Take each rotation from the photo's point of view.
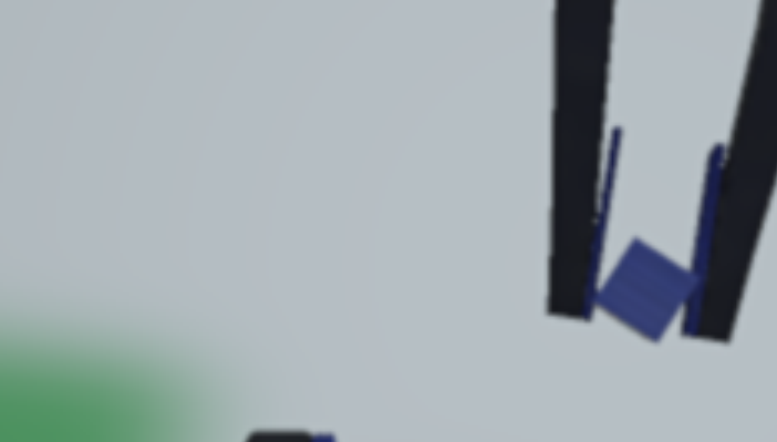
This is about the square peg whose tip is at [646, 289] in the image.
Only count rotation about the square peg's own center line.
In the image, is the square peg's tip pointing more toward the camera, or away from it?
toward
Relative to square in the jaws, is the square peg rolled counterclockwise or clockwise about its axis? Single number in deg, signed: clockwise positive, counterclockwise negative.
24
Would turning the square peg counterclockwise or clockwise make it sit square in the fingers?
counterclockwise
